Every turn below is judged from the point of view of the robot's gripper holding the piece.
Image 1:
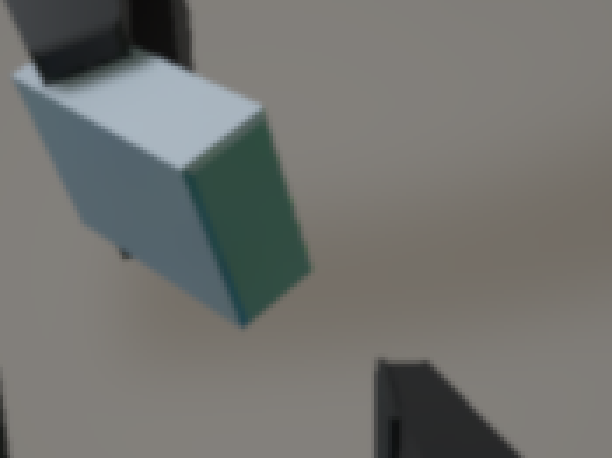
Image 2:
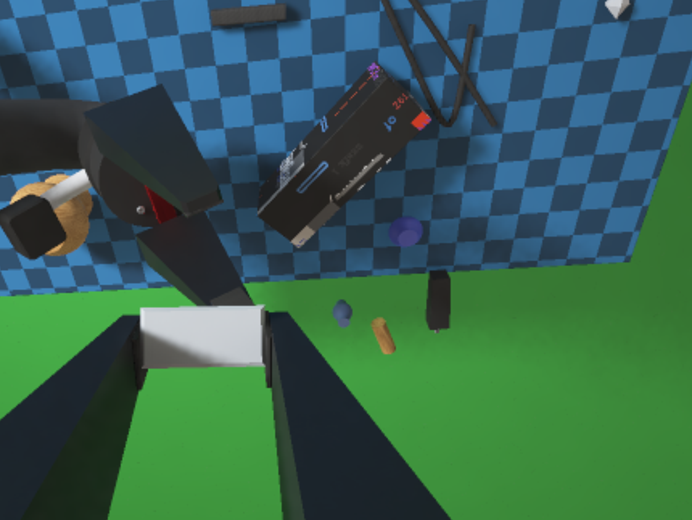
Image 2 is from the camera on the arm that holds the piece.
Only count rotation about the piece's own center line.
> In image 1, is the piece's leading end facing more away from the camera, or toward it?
toward

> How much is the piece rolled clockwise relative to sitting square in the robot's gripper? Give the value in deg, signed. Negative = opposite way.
0
